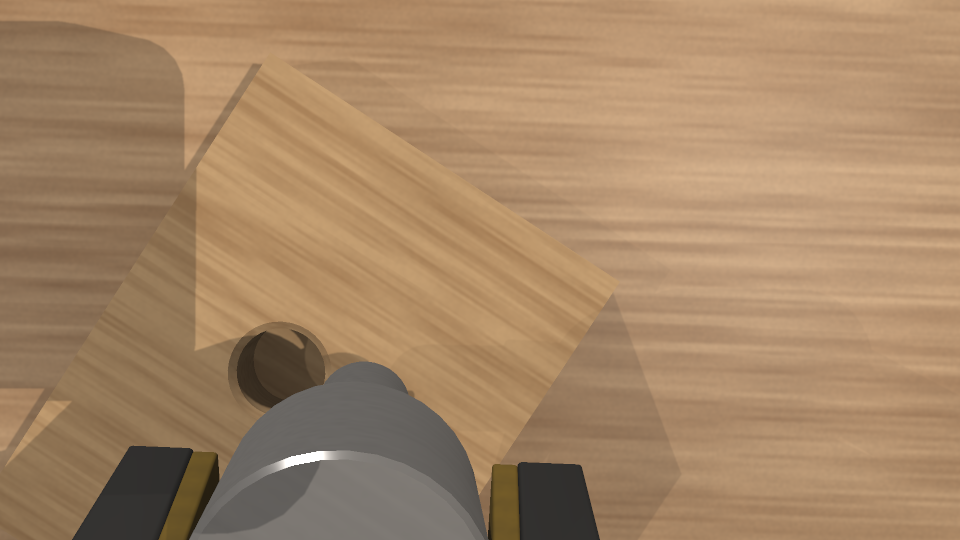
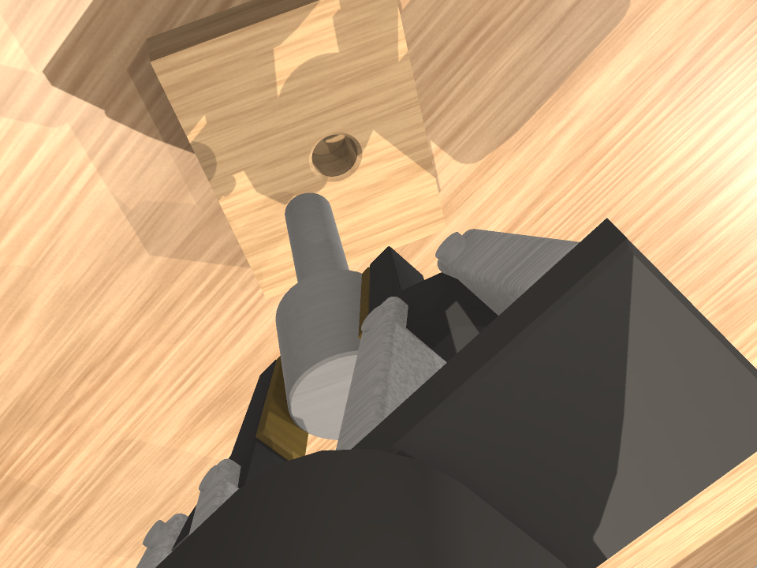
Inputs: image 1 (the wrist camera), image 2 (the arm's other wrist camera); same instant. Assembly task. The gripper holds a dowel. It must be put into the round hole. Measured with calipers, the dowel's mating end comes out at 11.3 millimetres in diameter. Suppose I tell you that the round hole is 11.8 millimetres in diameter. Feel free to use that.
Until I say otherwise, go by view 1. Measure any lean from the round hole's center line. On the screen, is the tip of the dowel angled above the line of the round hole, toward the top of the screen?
Yes

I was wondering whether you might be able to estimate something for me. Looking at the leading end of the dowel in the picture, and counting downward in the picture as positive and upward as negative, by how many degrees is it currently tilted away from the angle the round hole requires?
-4°

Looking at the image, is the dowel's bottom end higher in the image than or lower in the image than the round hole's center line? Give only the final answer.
lower
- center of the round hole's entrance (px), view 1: (279, 373)
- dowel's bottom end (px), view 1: (364, 406)
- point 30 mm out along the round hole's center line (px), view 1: (232, 413)
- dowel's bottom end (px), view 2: (308, 213)
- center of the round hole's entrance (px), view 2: (335, 157)
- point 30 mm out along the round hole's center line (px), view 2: (370, 223)
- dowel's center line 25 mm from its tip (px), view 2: (323, 276)
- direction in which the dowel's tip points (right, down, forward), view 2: [-0.21, -0.62, 0.75]
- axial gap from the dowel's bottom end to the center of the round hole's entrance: 11.5 mm
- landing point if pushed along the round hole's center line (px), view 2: (298, 188)
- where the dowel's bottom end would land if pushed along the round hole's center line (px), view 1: (371, 392)
